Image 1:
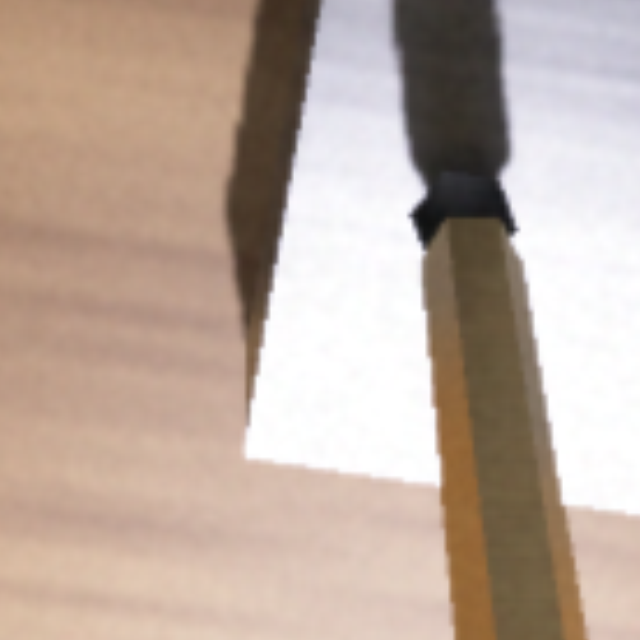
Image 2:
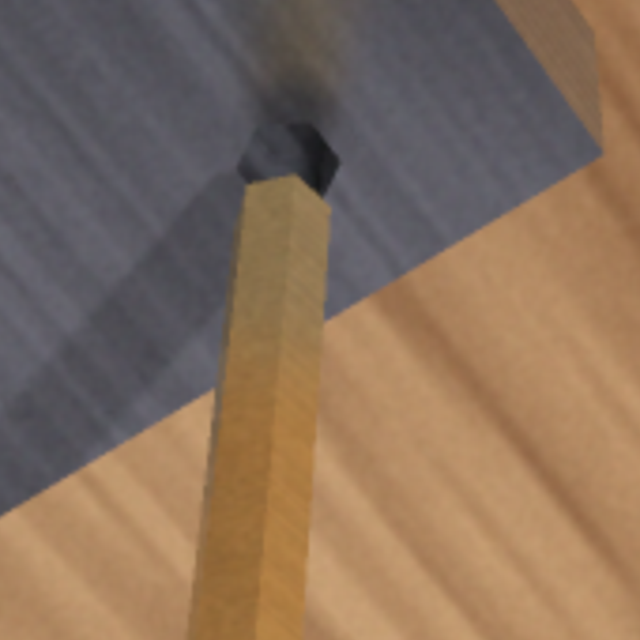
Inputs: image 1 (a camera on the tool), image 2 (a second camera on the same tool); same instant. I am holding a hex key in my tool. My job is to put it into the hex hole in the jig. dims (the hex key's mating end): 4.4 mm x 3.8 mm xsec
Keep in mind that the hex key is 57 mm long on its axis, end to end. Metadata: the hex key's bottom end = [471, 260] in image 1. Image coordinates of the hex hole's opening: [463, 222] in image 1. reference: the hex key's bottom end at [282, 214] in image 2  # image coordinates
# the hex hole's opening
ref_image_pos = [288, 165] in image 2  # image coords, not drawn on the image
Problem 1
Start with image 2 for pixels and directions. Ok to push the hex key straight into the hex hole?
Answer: Not yet. Roll the hex key 9° clockwise, as seen from its tail end. Then push it straight in.

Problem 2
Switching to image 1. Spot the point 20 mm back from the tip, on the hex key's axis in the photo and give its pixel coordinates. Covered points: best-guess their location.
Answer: [496, 449]

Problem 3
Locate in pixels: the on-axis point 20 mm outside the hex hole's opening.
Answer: [489, 404]

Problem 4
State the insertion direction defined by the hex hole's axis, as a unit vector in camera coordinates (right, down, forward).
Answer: [0.00, -0.48, 0.88]

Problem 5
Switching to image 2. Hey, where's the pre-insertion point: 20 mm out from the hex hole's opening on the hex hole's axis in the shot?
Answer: [267, 399]

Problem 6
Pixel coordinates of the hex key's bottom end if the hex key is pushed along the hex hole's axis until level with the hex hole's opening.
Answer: [287, 164]

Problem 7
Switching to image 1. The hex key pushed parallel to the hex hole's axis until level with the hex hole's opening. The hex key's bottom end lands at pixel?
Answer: [465, 221]

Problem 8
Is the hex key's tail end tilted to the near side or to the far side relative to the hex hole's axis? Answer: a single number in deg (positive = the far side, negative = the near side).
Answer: 0
